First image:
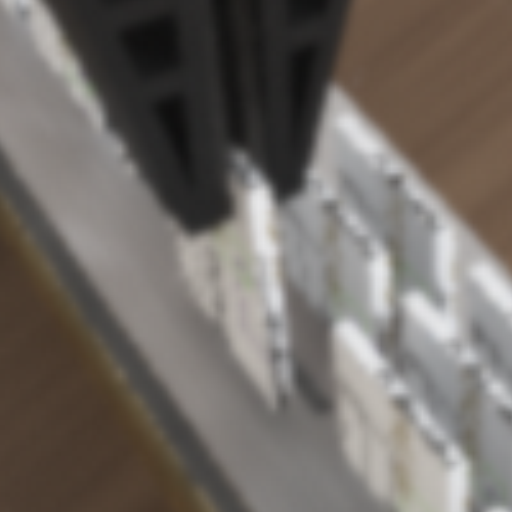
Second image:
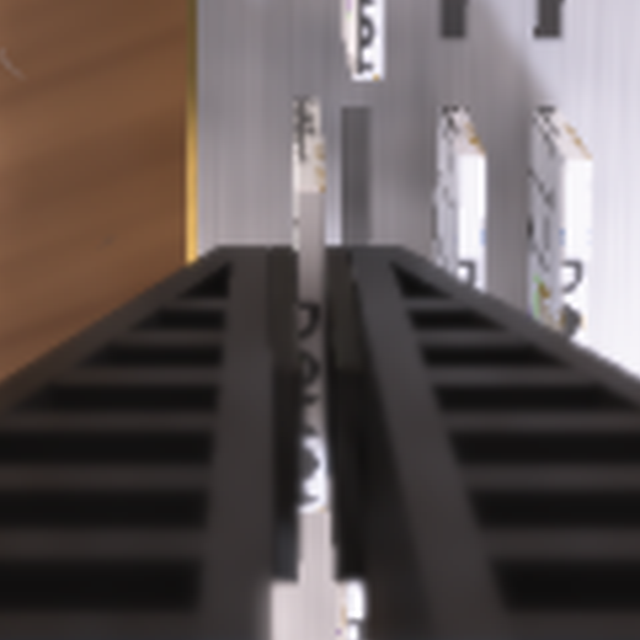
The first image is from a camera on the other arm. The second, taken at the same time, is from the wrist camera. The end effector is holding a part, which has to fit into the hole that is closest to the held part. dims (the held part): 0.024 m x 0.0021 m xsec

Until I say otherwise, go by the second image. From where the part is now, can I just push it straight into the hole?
No. Shift the part 4.4 mm right and 1.3 mm toward the bottom of the picture. Then push it straight in.
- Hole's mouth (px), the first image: (277, 348)
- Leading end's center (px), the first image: (236, 342)
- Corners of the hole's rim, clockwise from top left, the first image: (222, 291), (240, 284), (335, 408), (316, 416)
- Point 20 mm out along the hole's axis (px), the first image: (261, 219)
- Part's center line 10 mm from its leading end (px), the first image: (228, 280)
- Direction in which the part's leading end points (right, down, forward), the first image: [0.05, 0.66, 0.75]
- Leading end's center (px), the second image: (305, 234)
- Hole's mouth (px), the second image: (355, 243)
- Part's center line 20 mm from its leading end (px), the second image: (308, 302)
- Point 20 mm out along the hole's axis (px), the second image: (364, 307)
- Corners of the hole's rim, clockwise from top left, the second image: (342, 106), (370, 106), (367, 376), (340, 376)
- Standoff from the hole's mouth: 2.2 mm
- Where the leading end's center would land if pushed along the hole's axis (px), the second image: (304, 228)
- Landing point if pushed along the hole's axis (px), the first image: (238, 355)
